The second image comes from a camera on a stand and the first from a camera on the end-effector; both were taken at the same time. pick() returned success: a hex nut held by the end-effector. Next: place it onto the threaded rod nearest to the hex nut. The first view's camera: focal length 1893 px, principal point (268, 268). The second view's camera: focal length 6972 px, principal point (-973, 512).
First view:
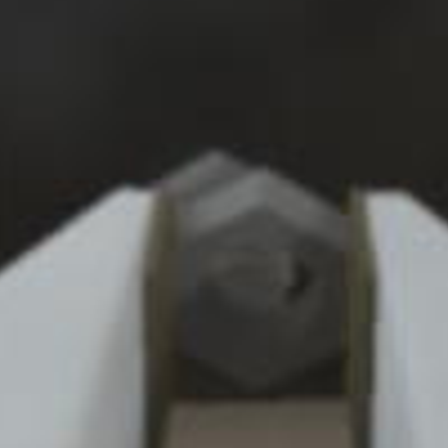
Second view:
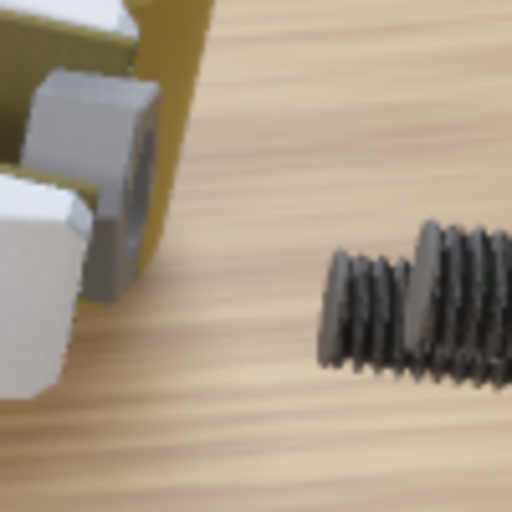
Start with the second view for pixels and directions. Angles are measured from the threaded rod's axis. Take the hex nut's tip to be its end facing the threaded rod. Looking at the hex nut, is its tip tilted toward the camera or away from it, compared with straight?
toward
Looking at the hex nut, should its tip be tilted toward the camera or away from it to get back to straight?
away
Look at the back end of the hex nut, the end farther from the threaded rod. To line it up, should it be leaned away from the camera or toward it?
Toward it
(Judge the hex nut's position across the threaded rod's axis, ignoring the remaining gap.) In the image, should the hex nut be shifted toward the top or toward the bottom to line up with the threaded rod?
Toward the bottom
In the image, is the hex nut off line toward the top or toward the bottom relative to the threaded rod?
Toward the top
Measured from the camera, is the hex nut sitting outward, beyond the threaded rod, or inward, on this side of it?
Inward
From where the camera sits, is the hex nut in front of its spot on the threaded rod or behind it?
in front
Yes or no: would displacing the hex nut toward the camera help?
No
